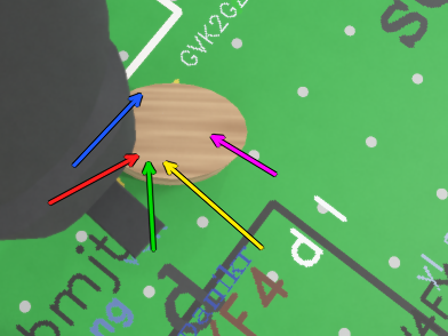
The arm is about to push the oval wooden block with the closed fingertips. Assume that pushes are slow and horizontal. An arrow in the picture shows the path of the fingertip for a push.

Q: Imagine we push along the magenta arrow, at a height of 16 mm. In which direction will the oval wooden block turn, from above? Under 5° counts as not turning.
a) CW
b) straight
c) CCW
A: c
